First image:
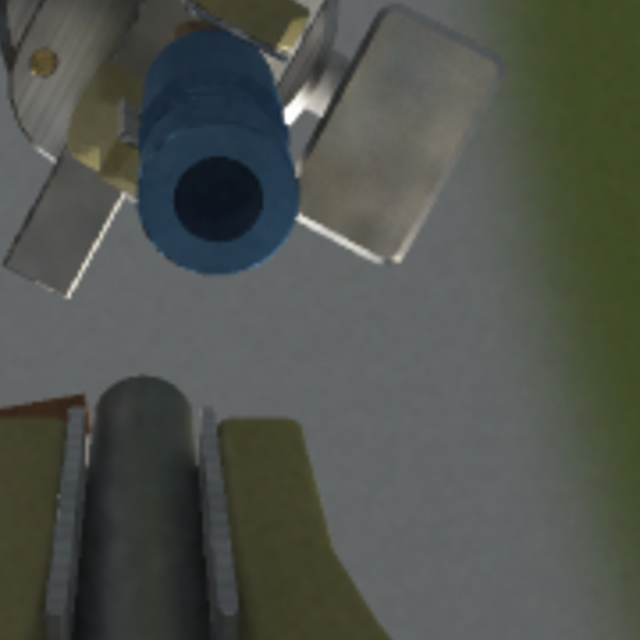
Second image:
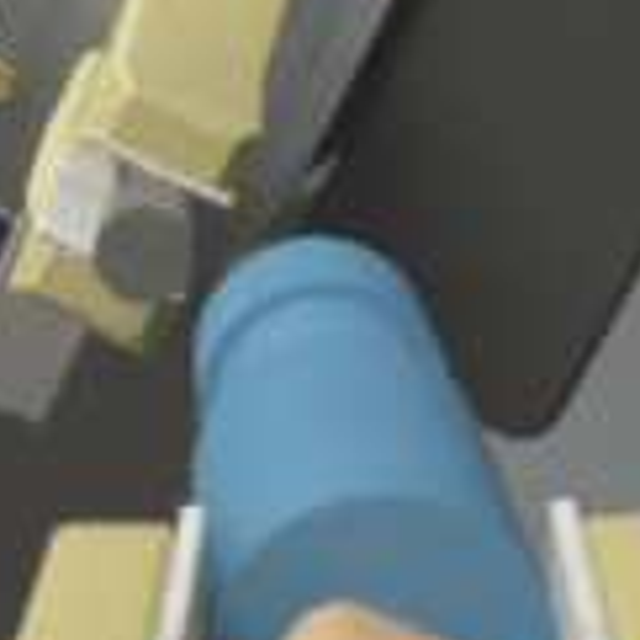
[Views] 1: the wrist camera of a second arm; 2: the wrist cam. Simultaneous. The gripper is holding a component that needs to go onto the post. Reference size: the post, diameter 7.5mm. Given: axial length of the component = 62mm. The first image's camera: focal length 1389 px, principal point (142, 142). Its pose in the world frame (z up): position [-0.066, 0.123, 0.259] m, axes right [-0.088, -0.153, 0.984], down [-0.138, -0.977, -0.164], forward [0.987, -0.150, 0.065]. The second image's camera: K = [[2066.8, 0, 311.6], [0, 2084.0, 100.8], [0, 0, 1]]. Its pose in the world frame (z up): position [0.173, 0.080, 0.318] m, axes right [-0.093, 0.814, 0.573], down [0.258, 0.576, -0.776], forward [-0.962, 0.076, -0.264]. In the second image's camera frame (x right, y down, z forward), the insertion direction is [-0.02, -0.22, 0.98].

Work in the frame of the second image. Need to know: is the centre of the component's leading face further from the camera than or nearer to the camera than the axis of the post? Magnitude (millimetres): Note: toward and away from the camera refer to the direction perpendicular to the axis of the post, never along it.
Nearer, 2.2 mm
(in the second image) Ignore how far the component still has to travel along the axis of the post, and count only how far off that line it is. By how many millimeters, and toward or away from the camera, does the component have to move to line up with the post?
2.2 mm away from the camera.
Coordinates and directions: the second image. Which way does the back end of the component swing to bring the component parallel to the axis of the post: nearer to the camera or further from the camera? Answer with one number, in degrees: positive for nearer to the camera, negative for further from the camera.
0
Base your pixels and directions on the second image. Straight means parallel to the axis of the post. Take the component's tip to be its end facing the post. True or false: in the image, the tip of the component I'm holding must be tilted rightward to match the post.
True
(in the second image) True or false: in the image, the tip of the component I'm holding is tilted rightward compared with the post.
False
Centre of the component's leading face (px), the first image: (218, 200)
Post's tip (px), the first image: (143, 424)
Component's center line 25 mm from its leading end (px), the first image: (212, 128)
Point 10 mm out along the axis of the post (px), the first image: (143, 371)
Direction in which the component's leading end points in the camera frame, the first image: [-0.03, 0.26, -0.96]
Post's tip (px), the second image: (143, 255)
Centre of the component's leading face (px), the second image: (313, 351)
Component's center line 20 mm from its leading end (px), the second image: (341, 478)
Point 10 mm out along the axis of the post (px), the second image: (135, 298)
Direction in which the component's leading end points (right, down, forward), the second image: [-0.07, -0.21, 0.97]
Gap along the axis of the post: 25.1 mm
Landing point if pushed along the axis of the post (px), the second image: (305, 236)
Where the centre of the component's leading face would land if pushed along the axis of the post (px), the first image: (235, 292)
